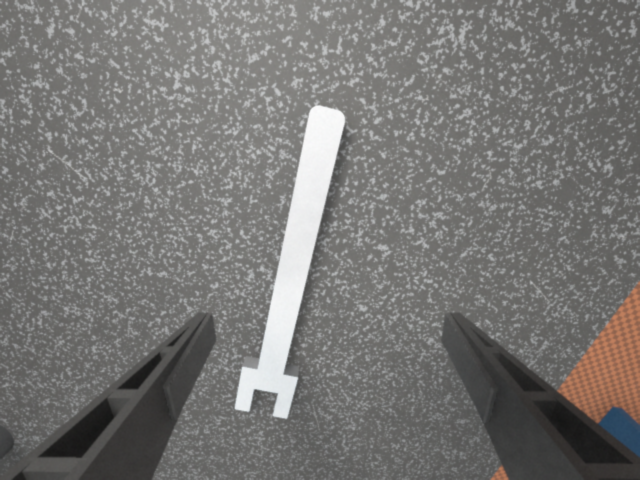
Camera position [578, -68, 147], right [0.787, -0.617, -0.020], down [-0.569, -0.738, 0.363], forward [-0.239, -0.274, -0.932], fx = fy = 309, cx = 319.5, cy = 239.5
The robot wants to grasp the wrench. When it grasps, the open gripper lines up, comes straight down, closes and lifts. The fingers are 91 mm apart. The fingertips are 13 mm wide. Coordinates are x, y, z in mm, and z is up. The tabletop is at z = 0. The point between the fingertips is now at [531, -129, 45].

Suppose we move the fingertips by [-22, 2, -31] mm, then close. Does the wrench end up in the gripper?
No
